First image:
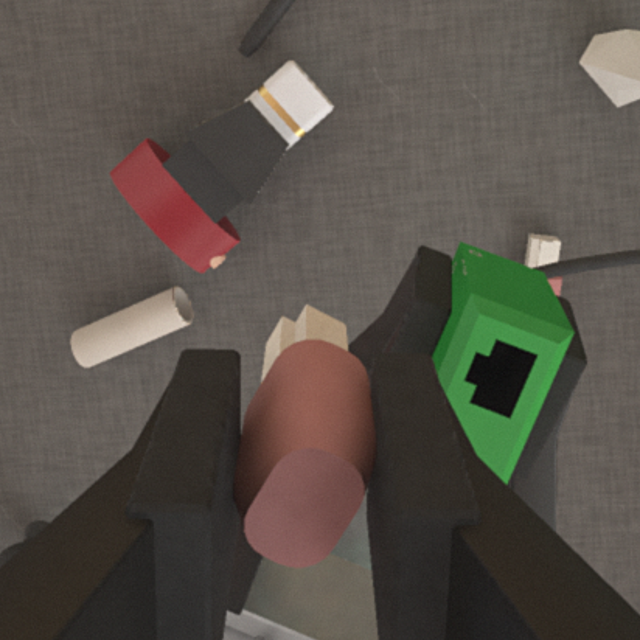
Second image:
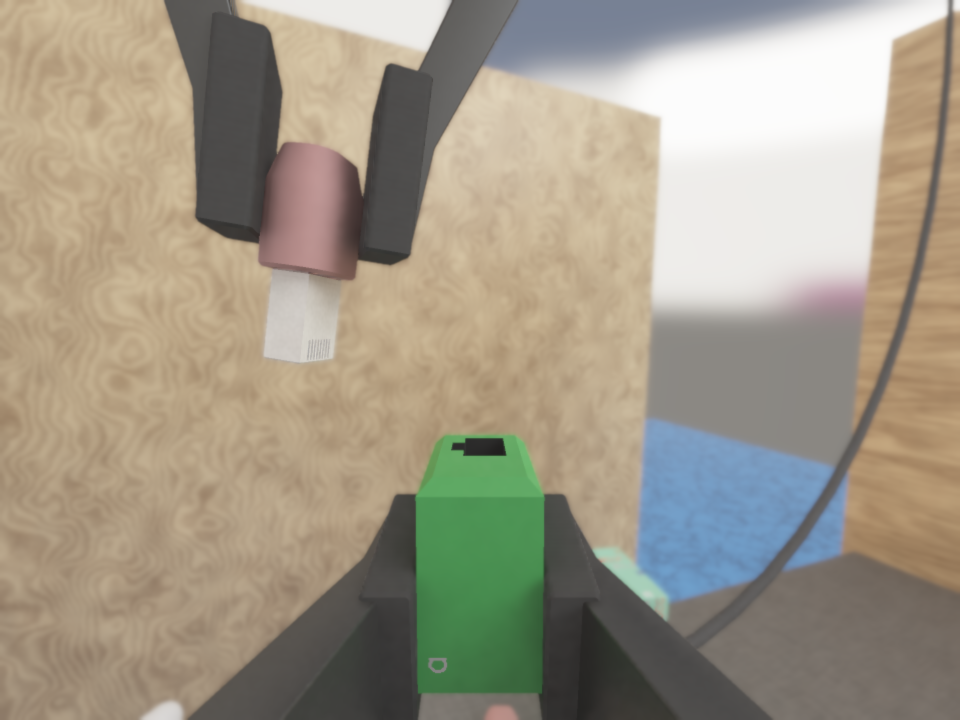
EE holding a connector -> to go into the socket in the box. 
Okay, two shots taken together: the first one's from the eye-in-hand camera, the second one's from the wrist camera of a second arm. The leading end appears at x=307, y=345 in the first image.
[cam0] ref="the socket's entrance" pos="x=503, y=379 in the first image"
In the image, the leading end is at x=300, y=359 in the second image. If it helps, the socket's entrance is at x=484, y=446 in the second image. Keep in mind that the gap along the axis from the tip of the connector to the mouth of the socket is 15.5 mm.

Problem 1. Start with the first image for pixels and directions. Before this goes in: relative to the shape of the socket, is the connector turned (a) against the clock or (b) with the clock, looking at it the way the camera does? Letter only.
b

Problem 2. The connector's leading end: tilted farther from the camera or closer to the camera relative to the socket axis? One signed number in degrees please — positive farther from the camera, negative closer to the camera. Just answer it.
-3

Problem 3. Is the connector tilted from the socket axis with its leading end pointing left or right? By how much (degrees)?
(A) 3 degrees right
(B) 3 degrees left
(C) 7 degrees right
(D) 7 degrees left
D

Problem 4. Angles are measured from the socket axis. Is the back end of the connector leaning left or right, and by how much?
Right, 7°

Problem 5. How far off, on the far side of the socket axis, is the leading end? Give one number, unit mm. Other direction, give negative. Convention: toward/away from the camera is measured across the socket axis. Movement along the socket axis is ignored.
-11.5
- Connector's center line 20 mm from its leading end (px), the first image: x=305, y=424
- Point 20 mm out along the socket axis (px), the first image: x=520, y=447
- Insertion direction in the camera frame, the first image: [0.13, -0.15, 0.98]
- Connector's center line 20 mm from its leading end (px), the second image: x=312, y=244
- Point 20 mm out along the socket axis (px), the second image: x=484, y=333
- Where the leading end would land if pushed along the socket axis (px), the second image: x=302, y=445
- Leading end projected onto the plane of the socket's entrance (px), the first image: x=319, y=305

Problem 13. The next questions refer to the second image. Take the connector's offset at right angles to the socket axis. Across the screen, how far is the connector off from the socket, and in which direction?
31.9 mm to the left

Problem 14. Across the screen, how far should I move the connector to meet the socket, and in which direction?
31.9 mm to the right
